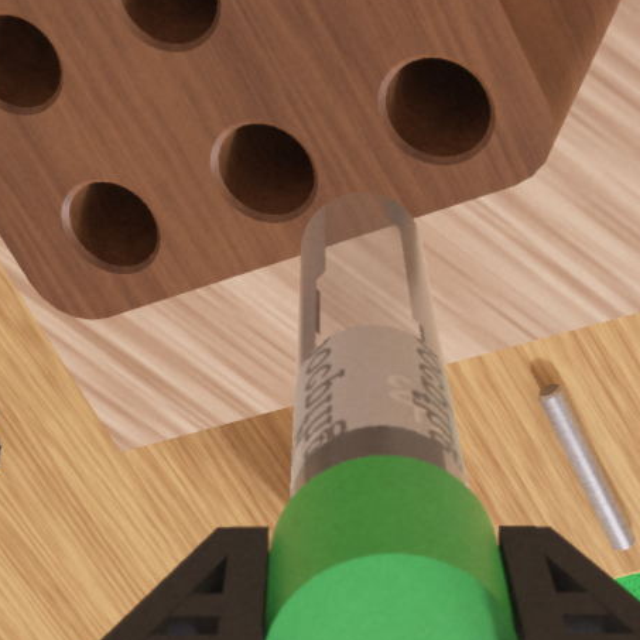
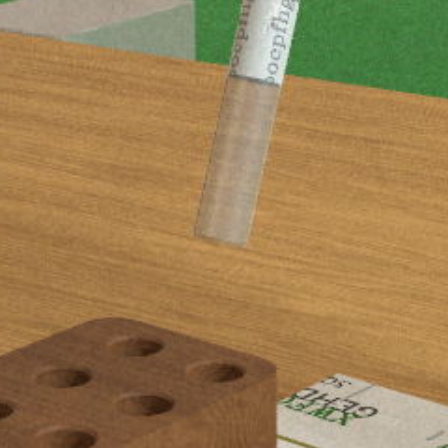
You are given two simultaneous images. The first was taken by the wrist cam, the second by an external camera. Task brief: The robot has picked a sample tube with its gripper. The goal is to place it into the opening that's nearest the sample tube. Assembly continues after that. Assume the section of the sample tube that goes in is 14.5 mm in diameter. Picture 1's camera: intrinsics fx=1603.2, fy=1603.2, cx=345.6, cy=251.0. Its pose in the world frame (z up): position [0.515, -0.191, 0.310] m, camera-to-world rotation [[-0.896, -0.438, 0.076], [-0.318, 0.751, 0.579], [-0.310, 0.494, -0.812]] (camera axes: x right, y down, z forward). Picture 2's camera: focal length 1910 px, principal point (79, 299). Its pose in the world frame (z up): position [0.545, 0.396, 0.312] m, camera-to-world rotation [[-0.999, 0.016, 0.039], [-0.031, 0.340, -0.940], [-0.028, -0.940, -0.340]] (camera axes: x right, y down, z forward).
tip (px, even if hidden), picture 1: (361, 248)
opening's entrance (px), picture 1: (435, 110)
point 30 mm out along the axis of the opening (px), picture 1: (371, 214)
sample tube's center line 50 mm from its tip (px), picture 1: (374, 426)
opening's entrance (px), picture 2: (215, 370)
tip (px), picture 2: (219, 243)
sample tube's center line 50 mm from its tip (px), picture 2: (259, 56)
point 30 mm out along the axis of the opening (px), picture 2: (215, 265)
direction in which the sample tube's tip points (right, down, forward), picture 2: [-0.21, 0.98, 0.03]
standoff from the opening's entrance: 36.4 mm
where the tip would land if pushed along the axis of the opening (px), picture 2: (219, 371)
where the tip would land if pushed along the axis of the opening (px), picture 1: (441, 117)
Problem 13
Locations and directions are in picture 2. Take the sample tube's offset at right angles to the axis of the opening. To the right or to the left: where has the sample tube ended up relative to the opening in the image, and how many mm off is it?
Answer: To the right, 1.1 mm
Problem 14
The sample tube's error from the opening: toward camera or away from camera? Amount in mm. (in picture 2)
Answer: Toward camera, 0.6 mm.
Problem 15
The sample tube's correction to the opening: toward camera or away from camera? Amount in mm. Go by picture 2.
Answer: Away from camera, 0.6 mm.
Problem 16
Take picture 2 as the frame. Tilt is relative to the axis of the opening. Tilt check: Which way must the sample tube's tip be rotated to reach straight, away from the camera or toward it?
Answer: The tip must be rotated 19° away from the camera.
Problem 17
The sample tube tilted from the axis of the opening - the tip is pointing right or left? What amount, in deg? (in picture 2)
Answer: left, 12°
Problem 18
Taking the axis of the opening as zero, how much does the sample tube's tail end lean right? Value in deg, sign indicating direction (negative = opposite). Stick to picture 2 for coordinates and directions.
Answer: 12
